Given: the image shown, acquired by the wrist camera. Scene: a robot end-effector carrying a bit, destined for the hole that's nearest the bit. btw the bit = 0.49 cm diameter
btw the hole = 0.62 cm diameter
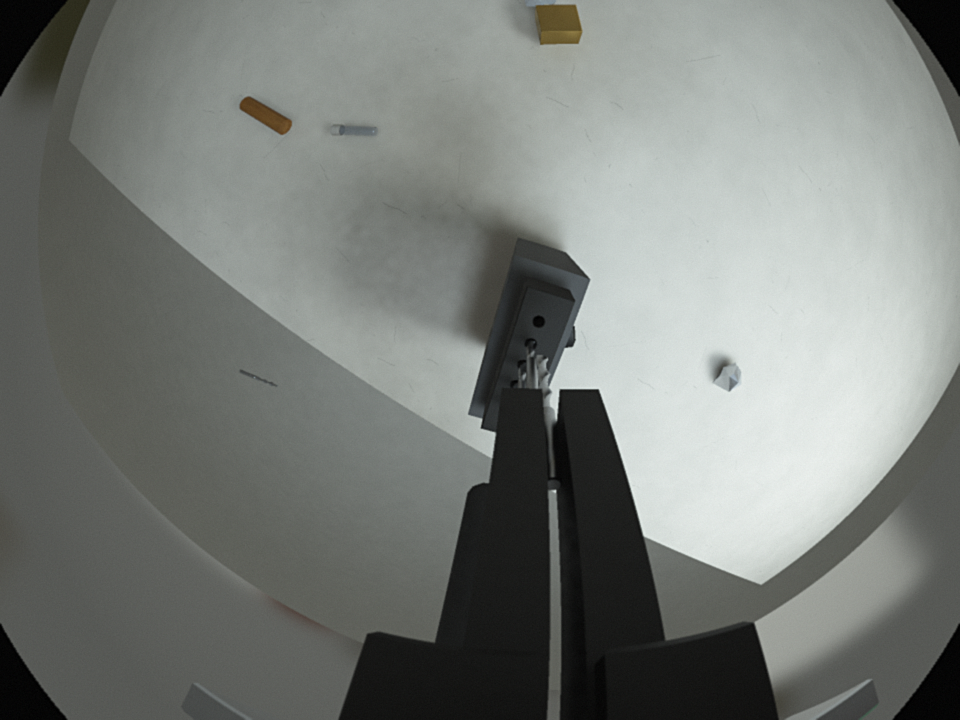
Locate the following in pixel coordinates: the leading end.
(542,357)

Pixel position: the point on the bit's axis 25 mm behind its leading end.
(545,391)

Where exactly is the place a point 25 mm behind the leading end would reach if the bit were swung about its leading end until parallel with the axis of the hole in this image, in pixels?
(545,389)

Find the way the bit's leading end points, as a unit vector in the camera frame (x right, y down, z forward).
[0.11, -0.46, 0.88]

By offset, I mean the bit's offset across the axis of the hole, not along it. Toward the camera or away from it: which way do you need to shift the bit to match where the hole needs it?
Toward

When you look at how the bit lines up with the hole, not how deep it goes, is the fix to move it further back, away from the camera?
No

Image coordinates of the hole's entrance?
(538,321)

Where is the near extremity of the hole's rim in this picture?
(537,315)

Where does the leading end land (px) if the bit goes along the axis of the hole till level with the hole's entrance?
(538,327)

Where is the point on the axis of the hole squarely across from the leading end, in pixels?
(541,351)

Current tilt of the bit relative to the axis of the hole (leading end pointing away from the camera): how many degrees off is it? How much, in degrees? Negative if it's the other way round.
-2

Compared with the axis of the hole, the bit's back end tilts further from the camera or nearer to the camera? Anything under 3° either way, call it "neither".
neither
